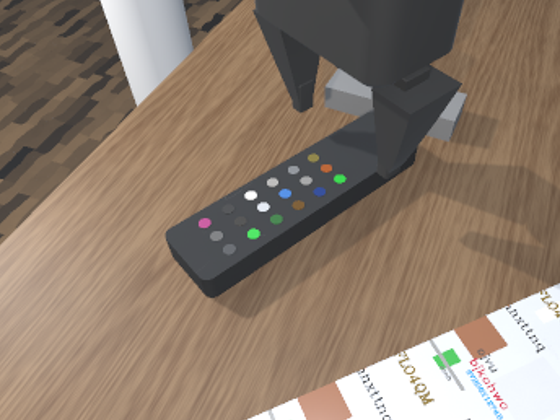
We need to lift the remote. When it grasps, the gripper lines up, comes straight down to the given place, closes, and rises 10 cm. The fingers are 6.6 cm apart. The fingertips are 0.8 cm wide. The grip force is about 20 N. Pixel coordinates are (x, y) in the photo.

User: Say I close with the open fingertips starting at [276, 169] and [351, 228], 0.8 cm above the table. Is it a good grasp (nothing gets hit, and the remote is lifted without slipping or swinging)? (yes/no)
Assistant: yes
